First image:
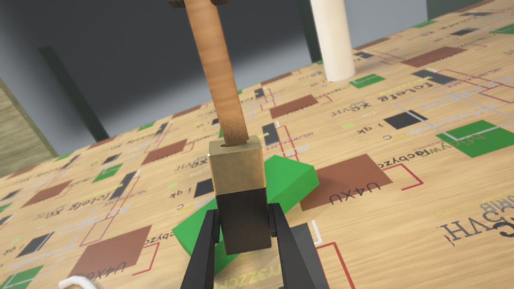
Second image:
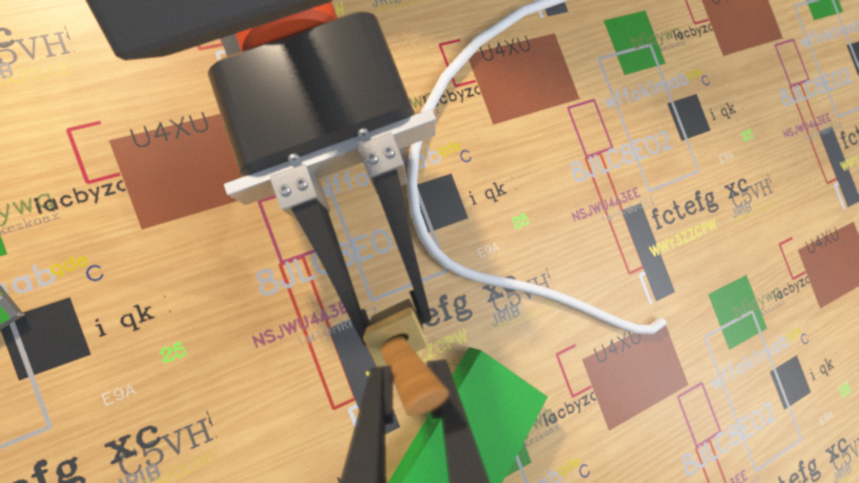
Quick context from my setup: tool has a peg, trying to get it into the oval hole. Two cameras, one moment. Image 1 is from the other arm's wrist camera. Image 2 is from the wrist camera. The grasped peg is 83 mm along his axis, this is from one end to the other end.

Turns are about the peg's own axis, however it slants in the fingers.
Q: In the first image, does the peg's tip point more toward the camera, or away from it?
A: away
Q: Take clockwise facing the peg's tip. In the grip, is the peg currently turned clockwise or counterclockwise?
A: clockwise
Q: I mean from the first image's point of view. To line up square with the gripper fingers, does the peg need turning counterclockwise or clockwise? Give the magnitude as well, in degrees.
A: clockwise, 18°
